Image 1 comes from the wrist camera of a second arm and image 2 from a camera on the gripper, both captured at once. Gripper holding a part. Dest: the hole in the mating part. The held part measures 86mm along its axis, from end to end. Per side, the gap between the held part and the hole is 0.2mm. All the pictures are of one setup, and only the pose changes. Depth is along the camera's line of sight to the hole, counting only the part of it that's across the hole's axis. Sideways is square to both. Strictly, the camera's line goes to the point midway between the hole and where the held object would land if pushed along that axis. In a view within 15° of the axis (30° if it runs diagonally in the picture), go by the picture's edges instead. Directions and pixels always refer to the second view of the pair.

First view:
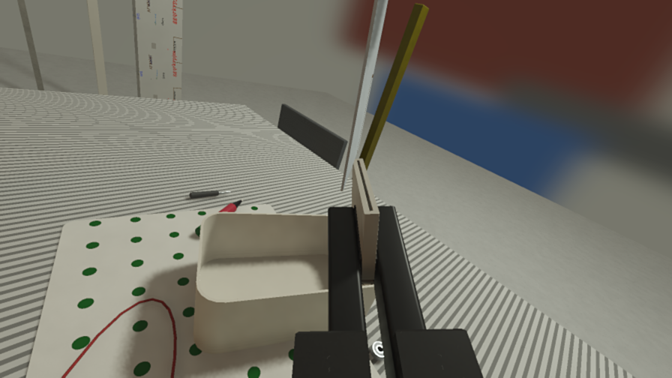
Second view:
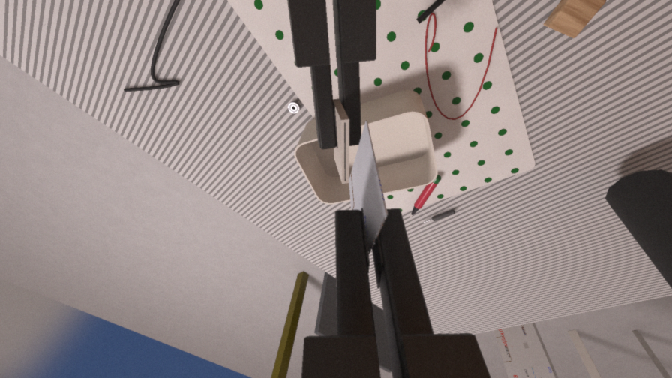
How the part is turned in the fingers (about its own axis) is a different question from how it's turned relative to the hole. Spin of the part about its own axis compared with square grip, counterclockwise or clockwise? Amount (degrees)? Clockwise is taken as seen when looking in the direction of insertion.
Clockwise, 12 deg
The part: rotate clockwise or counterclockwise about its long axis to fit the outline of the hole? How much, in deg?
Counterclockwise, 12 deg
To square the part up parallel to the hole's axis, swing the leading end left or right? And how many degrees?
Left, 9 deg
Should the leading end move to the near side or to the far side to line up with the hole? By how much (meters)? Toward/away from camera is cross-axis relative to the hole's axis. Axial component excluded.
Far side, 0.0052 m
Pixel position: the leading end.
[357, 153]
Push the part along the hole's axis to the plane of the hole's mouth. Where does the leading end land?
[353, 145]
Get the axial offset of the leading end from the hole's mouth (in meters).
0.0113 m

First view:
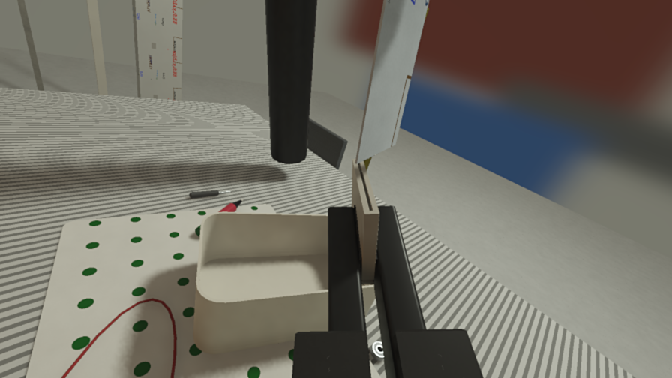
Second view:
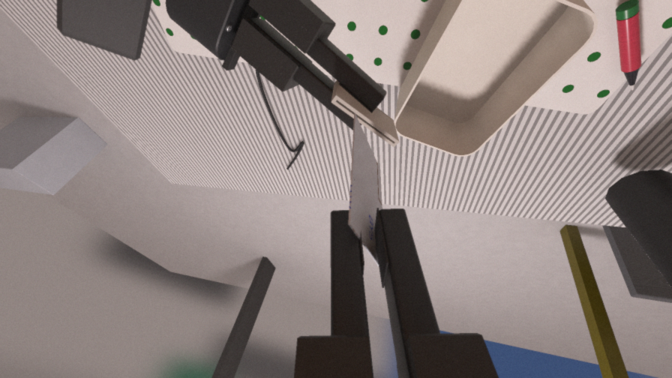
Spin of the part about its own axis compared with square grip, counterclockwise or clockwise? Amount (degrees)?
Counterclockwise, 23 deg
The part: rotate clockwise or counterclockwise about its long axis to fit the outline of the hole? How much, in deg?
Counterclockwise, 30 deg
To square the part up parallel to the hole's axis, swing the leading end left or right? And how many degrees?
Left, 3 deg
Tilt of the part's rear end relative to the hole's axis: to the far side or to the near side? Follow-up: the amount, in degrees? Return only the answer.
Far side, 9 deg
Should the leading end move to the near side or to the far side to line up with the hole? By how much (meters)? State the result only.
Near side, 0.0110 m
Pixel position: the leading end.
[368, 144]
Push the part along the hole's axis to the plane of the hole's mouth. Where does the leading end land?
[367, 136]
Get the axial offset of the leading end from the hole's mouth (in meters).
0.0113 m

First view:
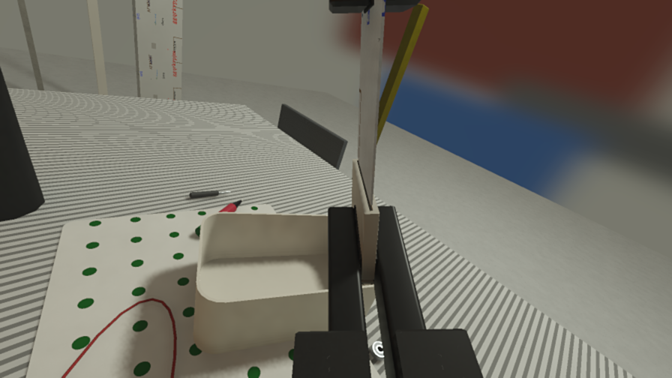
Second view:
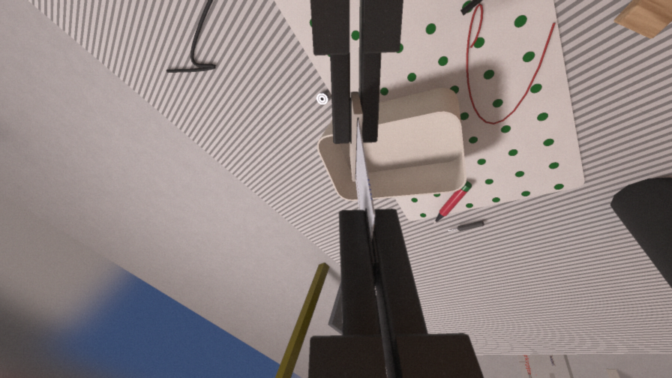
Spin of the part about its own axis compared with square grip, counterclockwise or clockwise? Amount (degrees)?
0 deg
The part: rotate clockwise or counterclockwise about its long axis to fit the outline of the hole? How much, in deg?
0 deg
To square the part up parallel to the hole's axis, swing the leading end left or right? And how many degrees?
0 deg
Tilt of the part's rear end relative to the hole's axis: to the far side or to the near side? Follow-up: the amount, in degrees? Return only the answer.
0 deg
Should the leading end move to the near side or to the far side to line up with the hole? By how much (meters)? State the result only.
0.0000 m
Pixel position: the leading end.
[357, 153]
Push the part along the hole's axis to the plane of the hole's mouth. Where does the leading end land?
[357, 151]
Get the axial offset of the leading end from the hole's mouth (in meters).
0.0023 m

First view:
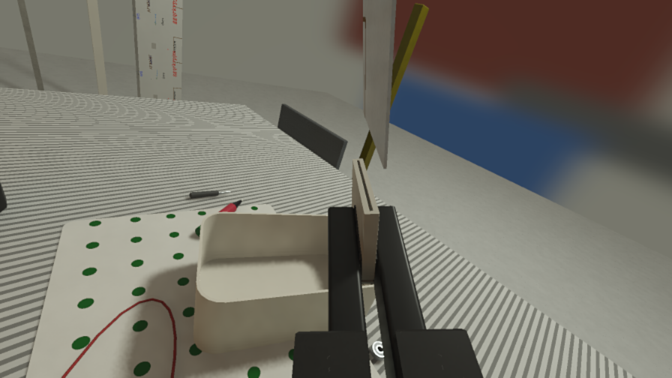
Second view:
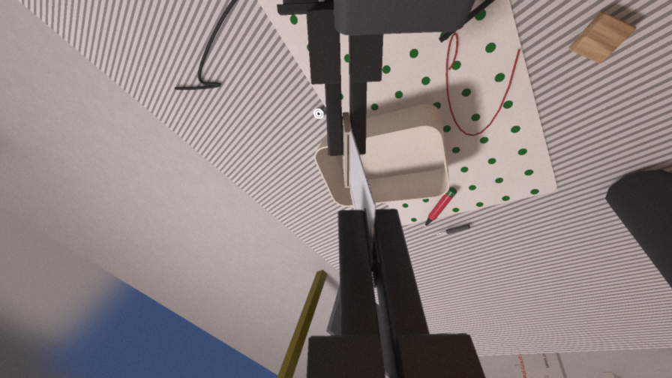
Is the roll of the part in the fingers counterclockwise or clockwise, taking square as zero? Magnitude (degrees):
0 deg
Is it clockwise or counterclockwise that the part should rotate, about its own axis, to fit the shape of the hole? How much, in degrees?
0 deg
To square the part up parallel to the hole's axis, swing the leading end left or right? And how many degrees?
Right, 3 deg
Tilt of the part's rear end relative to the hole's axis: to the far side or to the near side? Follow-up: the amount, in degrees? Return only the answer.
Near side, 5 deg
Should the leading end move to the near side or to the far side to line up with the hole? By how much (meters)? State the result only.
Far side, 0.0186 m
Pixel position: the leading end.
[350, 163]
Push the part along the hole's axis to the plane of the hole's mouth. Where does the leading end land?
[348, 143]
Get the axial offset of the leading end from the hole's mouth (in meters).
0.0285 m

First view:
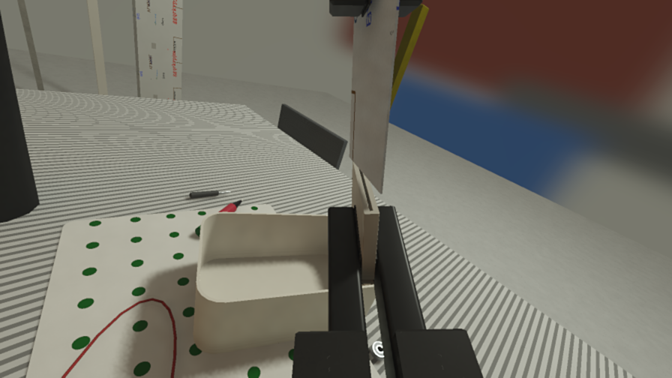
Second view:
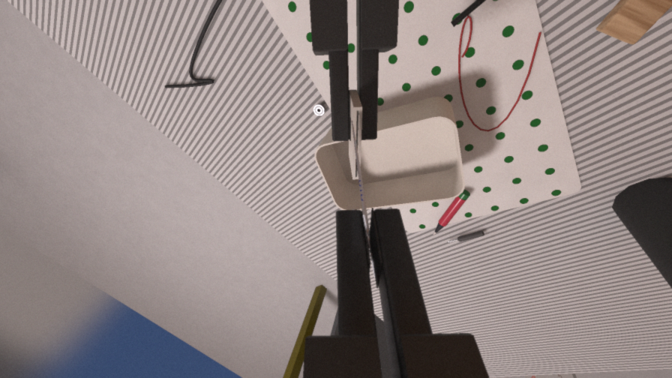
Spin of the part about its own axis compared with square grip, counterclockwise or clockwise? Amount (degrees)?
Counterclockwise, 9 deg
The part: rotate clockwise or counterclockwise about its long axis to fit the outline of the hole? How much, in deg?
Clockwise, 9 deg
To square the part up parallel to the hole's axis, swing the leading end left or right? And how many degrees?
Left, 2 deg
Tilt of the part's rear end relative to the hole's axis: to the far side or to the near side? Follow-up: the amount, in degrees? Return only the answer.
Far side, 4 deg
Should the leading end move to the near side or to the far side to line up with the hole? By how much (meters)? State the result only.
Near side, 0.0037 m
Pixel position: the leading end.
[357, 153]
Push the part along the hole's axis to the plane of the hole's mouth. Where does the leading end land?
[356, 151]
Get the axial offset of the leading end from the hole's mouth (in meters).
0.0028 m
